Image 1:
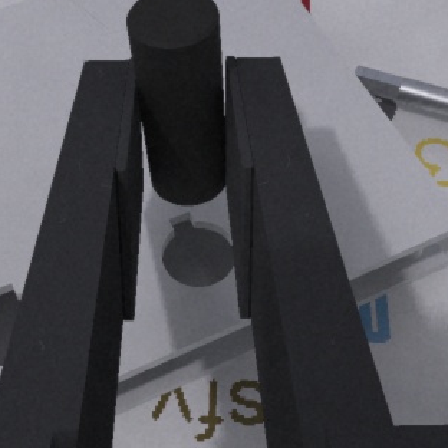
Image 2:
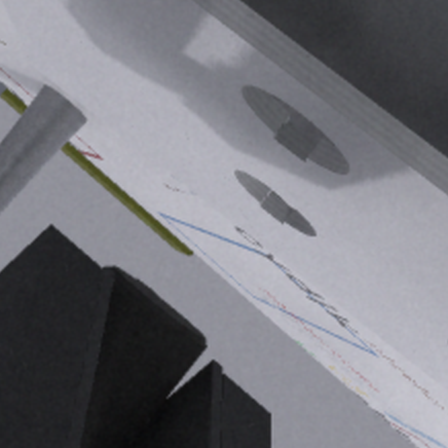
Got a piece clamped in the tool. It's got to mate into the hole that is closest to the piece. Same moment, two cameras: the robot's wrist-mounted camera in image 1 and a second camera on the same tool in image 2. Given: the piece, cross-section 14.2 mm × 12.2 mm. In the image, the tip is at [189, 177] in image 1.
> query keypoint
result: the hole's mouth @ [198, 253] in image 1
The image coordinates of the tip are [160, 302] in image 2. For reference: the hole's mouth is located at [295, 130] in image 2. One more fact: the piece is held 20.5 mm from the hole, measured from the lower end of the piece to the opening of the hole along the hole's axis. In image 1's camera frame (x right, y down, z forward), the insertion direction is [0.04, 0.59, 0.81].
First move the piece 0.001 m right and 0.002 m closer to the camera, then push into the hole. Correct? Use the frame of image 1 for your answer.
Not yet. Swing the piece's back end 2.4° right and 6.8° closer to the camera, pivoting on its tip. Turn it 23.5° counterclockwise, as seen from its back end. Then make that move, and slide it straight in.
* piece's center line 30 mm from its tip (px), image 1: [174, 33]
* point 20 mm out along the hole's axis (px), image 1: [196, 192]
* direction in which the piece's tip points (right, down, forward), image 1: [0.08, 0.68, 0.73]
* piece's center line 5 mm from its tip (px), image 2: [127, 343]
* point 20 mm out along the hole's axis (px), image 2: [162, 294]
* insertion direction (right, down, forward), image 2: [0.62, -0.77, 0.17]
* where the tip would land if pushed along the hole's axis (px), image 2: [293, 137]
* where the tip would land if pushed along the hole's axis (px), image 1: [192, 241]
